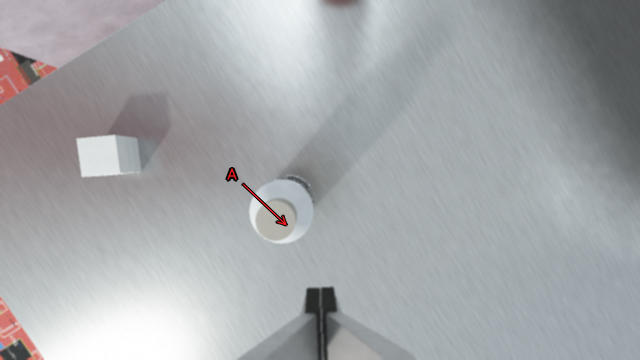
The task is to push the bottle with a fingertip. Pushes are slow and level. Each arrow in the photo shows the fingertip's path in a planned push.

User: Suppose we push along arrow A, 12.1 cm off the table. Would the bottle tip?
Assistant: Yes.
